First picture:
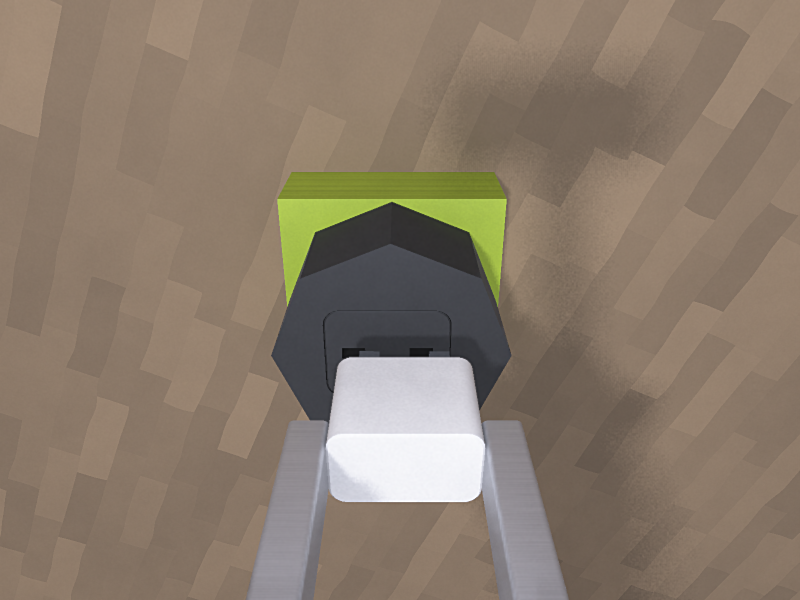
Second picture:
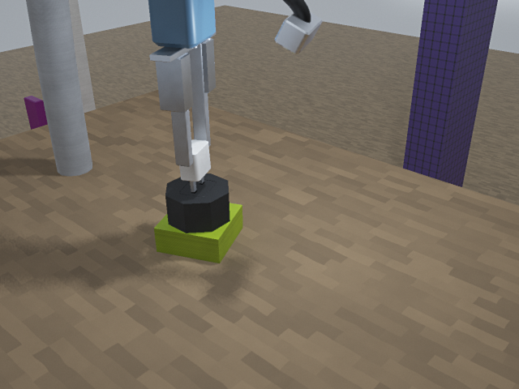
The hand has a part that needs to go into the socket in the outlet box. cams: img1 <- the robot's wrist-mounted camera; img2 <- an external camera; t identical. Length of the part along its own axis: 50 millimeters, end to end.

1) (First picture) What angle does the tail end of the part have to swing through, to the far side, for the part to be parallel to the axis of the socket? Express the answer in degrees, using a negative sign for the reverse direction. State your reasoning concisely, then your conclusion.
If it were straight, the part would be seen about 32° from end-on
It's seen about 35° from end-on
Its tail end leans 35 - 32 = 3° to the far side, so its tip points to the near side
So: -3
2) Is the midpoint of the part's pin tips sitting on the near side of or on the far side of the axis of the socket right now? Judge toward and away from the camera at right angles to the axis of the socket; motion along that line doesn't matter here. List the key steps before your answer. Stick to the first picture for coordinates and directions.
The first picture: tip at (404, 355), socket at (387, 354)
The second picture: tip at (197, 186), socket at (198, 187)
Let g be the gap along the axis, d the offset away from the first picture's camera, and s the offset to the right in the first picture
s ≈ 5.4 mm
In the first picture it looks 0.0 mm out along the axis: 0.54 g + 0.84 d - 0.02 s = 0.0
In the second picture it looks 0.8 mm out along the axis: 0.88 g + 0.21 d - 0.42 s = 0.8
Solving: g = 4.1 mm, d = -2.5 mm
So: near side
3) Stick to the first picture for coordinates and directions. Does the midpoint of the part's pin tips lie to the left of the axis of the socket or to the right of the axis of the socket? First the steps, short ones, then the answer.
Tip at (404, 355), socket at (387, 354)
Gap along the axis ≈ 4.1 mm
Pushed straight in, it lands at (404, 348)
Its miss has a component of 16.8 px right
Scale that way ≈ 3.08 px/mm
Offset = 16.8 / 3.08 = 5.5 mm
So: right
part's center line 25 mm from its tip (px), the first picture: (404, 406)
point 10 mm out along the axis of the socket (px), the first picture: (386, 372)
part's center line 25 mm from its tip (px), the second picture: (195, 167)
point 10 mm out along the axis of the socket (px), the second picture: (197, 179)
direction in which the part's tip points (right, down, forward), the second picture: [0.05, 0.88, 0.47]
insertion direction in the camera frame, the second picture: [0.01, 0.87, 0.49]
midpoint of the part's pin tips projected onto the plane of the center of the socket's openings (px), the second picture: (198, 189)
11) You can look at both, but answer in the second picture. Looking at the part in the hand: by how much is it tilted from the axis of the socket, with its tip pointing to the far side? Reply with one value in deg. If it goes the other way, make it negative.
-1
